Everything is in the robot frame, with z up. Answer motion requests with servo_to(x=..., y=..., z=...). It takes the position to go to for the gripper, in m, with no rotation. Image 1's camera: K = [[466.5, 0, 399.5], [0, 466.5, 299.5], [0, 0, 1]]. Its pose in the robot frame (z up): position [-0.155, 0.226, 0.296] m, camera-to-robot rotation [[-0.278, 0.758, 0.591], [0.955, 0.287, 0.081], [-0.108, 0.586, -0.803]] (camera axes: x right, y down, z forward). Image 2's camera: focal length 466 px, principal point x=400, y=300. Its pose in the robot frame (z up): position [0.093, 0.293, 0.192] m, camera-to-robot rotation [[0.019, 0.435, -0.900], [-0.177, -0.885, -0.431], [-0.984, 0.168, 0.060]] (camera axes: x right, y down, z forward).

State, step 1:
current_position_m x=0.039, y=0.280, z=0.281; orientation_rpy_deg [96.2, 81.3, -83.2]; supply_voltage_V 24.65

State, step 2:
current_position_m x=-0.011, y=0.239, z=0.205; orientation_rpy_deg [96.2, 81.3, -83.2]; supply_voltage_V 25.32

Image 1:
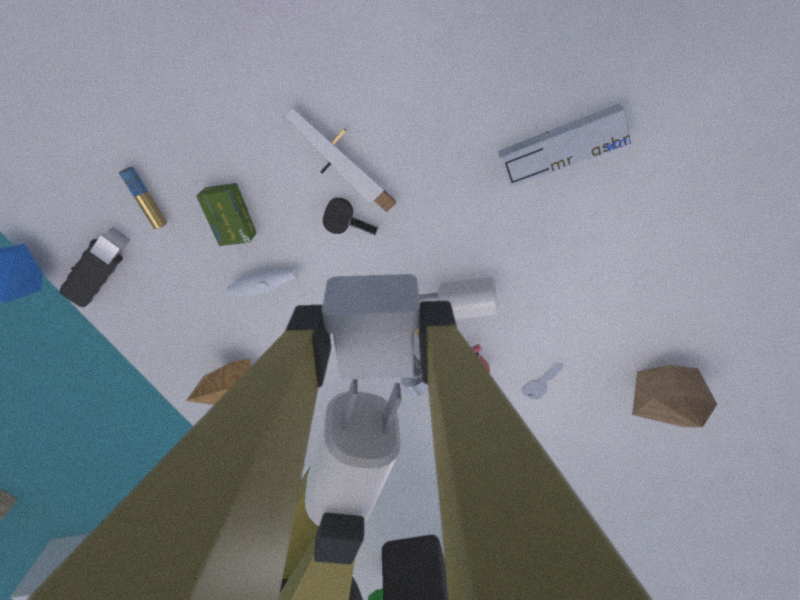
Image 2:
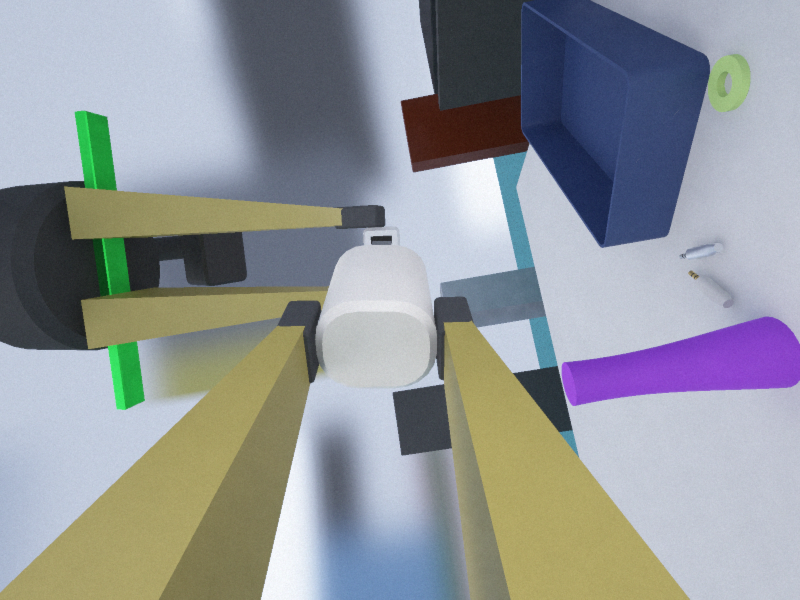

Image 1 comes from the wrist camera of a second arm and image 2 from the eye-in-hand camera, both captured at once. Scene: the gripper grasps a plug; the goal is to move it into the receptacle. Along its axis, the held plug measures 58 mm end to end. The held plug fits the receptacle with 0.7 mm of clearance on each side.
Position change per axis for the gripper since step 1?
x=-0.050, y=-0.041, z=-0.076
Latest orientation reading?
[96.2, 81.3, -83.2]
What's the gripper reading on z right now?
0.205
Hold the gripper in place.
servo_to(x=-0.011, y=0.239, z=0.205)
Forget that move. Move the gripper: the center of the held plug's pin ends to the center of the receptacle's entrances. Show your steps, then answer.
Now at x=-0.011, y=0.239, z=0.205
Move by x=-0.010, y=-0.003, z=0.001
x: -0.011 - 0.010 = -0.021
y: 0.239 - 0.003 = 0.236
z: 0.205 + 0.001 = 0.206
Answer: servo_to(x=-0.021, y=0.236, z=0.206)
